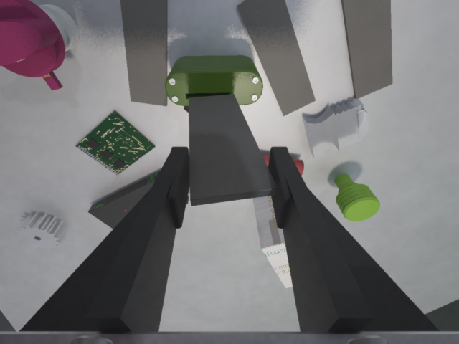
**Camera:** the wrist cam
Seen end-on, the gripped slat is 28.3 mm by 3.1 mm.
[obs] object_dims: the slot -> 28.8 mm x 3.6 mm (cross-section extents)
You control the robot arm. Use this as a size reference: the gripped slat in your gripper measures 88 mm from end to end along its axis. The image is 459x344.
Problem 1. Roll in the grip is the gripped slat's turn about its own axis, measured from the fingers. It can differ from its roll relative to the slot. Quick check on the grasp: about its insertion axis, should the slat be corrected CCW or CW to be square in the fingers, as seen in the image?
CW
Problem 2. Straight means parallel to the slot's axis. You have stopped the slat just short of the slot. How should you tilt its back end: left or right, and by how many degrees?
Left, 5.7°
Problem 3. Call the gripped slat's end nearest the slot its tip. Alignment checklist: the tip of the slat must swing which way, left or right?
right
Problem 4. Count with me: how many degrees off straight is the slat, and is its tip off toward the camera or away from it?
1.6 degrees, away from the camera.
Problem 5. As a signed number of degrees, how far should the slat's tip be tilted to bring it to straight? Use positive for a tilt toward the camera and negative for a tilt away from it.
+1.6°
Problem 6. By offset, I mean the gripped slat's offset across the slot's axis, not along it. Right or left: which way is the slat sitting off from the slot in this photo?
right
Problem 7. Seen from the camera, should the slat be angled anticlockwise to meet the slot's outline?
No
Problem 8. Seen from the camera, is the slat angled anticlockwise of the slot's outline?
Yes
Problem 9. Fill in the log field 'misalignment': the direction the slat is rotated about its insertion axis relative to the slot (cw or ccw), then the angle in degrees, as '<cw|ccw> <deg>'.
ccw 2.0
